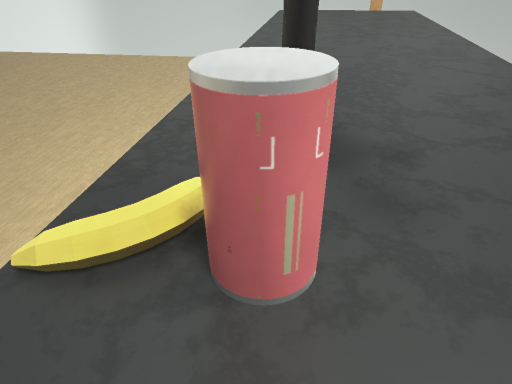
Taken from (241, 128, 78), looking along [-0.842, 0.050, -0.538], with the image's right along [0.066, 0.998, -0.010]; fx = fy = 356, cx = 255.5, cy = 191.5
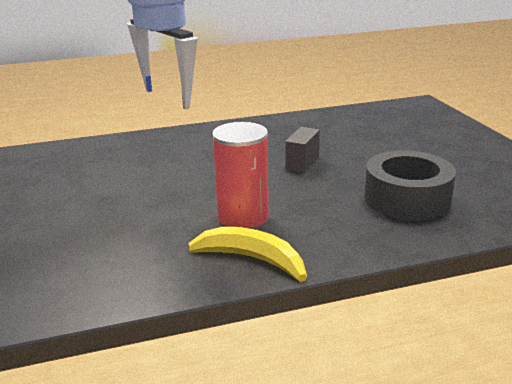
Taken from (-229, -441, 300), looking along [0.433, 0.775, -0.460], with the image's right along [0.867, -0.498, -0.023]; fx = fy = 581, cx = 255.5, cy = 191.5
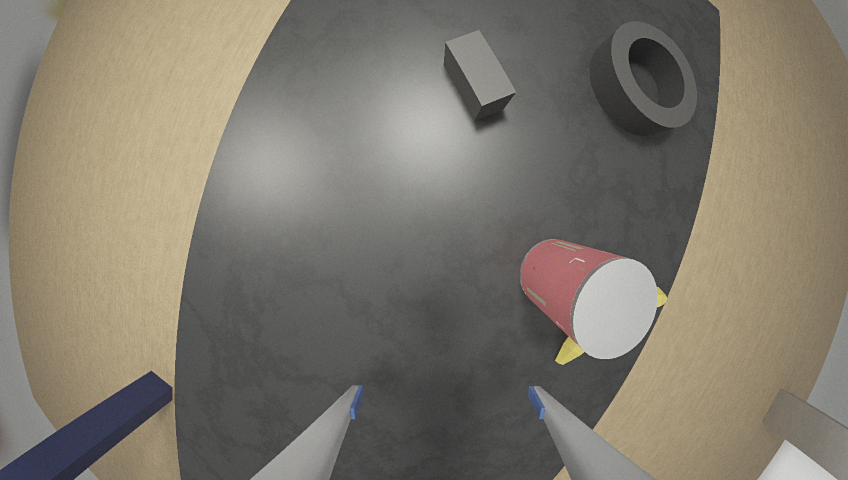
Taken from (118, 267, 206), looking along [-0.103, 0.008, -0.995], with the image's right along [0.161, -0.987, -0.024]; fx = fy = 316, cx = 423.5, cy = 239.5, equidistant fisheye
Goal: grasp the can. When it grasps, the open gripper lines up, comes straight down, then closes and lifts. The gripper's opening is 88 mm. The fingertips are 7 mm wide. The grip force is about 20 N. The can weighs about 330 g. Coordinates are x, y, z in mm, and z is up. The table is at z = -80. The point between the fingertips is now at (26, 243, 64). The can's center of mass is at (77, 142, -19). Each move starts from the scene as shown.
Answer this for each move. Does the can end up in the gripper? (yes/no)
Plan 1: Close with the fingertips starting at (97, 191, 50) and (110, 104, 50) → no
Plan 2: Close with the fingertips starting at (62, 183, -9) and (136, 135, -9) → no
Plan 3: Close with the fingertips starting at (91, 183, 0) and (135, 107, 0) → no
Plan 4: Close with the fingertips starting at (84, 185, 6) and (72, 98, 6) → yes
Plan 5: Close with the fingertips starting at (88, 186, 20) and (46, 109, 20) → yes
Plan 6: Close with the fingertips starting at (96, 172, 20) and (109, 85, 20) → no
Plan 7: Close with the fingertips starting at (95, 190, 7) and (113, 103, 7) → no
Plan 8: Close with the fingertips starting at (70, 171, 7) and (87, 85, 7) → no
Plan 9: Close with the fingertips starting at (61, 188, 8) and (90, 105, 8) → yes
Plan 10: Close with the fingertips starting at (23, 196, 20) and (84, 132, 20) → no
